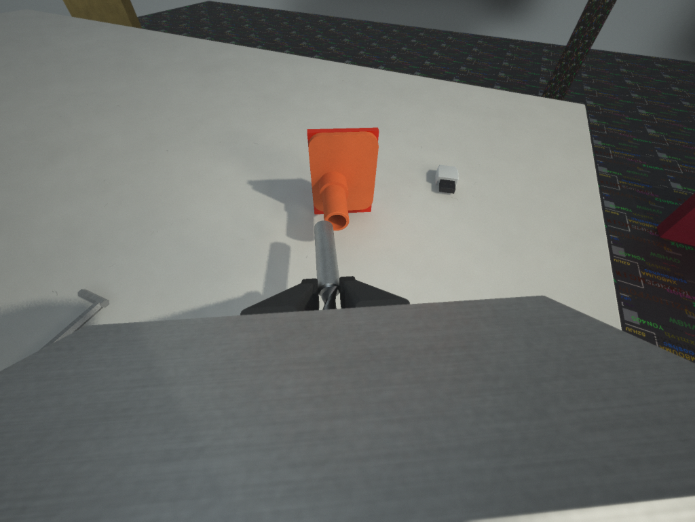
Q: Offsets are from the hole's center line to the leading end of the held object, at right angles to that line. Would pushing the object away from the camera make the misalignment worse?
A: No

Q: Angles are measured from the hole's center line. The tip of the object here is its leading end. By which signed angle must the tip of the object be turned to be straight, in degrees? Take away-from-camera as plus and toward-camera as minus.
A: -3.8°

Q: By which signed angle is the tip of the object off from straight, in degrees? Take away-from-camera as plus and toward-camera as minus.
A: +3.8°

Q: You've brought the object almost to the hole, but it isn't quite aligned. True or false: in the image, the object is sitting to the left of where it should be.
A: True

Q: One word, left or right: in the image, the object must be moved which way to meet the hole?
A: right

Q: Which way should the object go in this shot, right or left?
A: It should go right.
